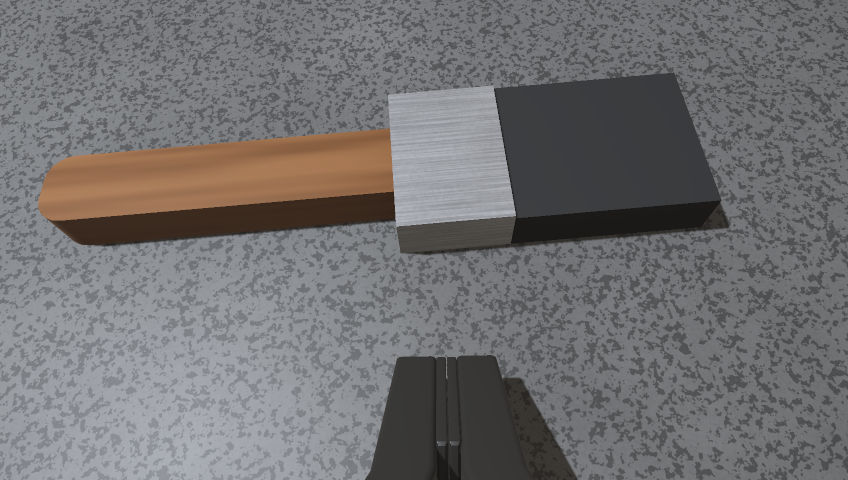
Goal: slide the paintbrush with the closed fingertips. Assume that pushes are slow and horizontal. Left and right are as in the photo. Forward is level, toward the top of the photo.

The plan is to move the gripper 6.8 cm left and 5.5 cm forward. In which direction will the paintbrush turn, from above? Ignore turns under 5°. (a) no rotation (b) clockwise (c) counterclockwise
b

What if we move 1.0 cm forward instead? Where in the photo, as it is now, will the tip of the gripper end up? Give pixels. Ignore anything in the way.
(445, 331)

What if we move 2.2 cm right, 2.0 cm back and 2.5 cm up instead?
(606, 474)

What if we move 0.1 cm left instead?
(440, 380)

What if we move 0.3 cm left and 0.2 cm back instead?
(430, 389)

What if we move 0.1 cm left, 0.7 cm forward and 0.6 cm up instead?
(438, 337)
